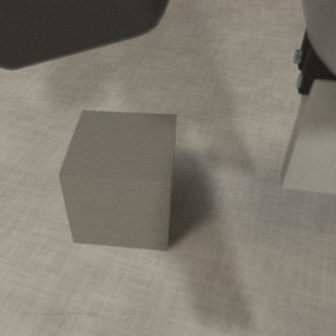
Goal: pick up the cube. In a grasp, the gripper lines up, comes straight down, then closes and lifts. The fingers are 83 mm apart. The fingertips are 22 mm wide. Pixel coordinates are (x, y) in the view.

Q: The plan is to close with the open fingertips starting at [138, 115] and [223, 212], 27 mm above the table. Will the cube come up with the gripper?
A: No.
